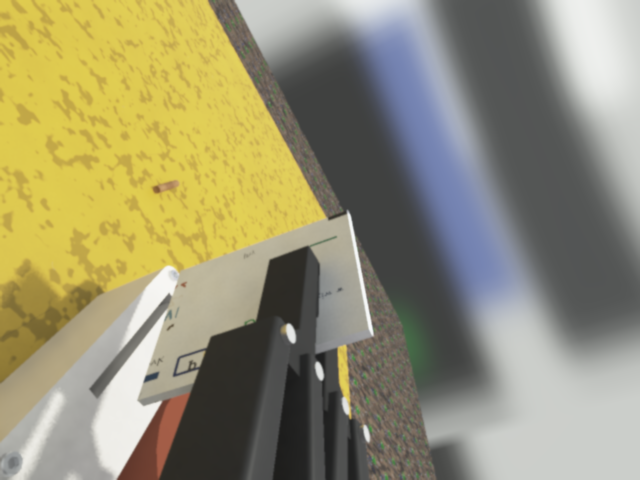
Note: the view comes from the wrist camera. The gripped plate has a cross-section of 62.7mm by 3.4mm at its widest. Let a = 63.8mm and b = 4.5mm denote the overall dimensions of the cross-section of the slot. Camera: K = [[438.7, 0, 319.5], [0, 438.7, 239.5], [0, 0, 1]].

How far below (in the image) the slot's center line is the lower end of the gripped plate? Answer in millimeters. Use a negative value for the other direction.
0.5
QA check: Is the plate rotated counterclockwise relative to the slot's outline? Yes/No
Yes
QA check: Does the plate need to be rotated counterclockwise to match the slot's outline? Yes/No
No
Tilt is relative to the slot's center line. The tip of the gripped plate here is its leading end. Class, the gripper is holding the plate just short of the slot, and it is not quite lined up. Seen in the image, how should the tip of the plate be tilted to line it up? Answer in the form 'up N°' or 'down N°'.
down 2°
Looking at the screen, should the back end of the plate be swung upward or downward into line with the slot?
upward
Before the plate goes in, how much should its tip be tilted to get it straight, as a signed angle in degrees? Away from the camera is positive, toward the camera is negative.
+4°
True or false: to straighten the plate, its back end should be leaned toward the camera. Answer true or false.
true
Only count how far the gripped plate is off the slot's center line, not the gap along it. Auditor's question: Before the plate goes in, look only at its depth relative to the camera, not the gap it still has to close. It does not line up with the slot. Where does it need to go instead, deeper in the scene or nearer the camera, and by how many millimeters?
Deeper in the scene, 6.7 mm
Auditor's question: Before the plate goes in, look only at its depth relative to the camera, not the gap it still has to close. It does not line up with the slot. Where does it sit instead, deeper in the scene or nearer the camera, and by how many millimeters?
Nearer the camera, 6.7 mm
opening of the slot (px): [139, 336]
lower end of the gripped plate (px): [164, 328]
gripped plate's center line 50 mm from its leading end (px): [289, 286]
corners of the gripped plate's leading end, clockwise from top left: [180, 270], [184, 276], [142, 406], [136, 400]
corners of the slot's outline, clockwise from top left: [169, 291], [174, 299], [97, 399], [89, 388]
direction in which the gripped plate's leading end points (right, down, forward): [-0.93, 0.33, 0.18]
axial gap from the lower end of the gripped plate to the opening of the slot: 16.6 mm
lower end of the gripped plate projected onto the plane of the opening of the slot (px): [128, 342]
